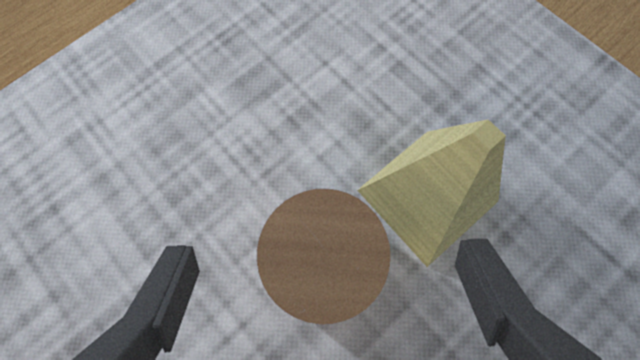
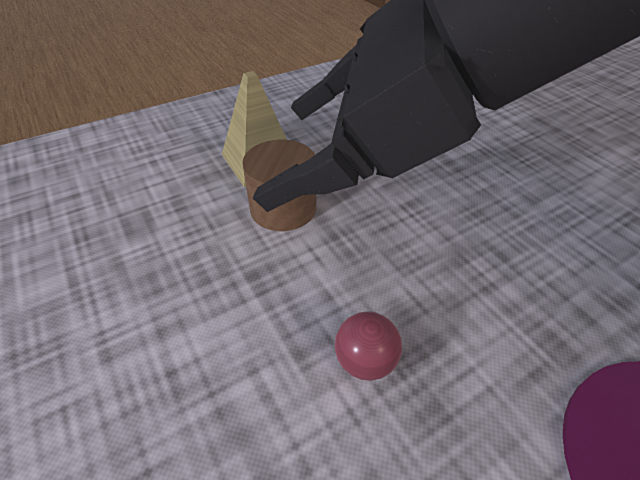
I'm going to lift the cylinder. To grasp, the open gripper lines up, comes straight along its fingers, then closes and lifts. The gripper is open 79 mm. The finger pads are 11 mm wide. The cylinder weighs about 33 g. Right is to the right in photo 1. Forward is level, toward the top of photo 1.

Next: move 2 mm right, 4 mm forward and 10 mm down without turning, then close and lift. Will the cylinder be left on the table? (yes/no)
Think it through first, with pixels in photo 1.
Open fingertips: [213, 249] and [450, 244]
Their height above the table: 34 mm
Way in: clear.
The fingers overlap it by 11 mm from their tips.
Width at the pads: 43 mm
Once gripped, the pads press on it head-on.
Weight: about 33 g
Center of mass: [323, 258]
The pads can hold that.
Answer: no
